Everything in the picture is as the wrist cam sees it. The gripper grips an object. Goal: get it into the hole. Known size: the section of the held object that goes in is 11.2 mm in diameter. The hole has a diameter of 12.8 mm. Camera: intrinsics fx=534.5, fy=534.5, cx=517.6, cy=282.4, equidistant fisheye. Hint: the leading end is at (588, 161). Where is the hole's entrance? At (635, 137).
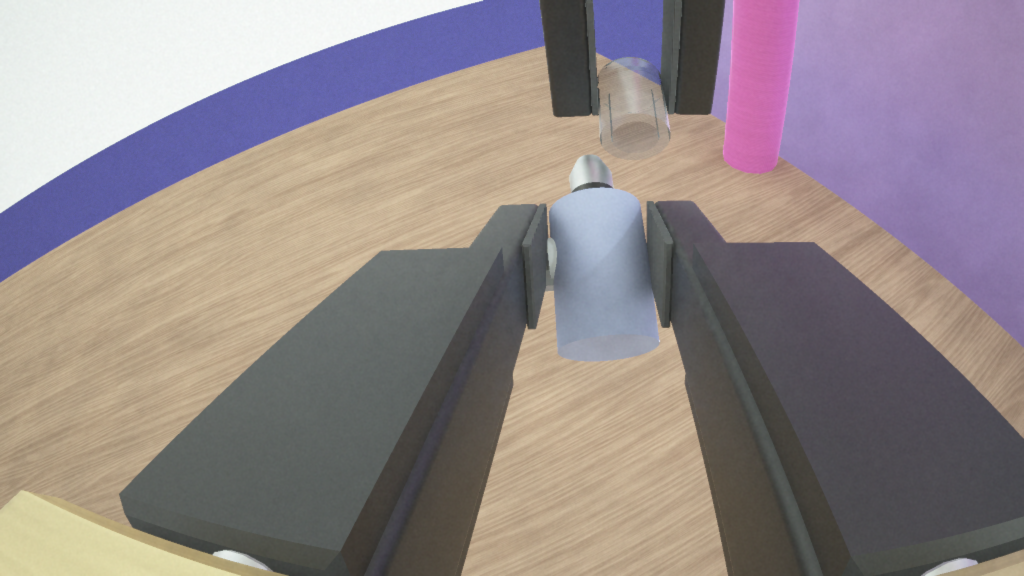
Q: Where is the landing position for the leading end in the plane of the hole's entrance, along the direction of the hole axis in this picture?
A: (588, 149)
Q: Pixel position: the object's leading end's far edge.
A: (589, 168)
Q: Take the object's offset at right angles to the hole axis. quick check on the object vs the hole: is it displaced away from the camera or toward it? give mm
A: away from the camera, 4 mm
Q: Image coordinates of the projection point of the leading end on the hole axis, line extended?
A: (636, 149)
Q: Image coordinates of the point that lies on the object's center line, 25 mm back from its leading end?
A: (598, 245)
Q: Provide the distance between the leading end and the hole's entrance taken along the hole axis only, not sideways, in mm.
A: 4
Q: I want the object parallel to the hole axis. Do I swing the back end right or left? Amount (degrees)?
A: 4° left
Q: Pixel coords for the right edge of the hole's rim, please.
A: (659, 136)
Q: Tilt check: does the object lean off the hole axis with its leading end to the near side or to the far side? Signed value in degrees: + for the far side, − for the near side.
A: -5
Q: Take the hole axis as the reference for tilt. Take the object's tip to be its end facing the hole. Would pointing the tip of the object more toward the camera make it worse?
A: Yes
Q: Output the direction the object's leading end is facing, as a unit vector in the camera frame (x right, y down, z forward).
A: [-0.04, -0.93, 0.37]
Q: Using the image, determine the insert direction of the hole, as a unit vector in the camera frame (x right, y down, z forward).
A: [0.05, -0.90, 0.43]
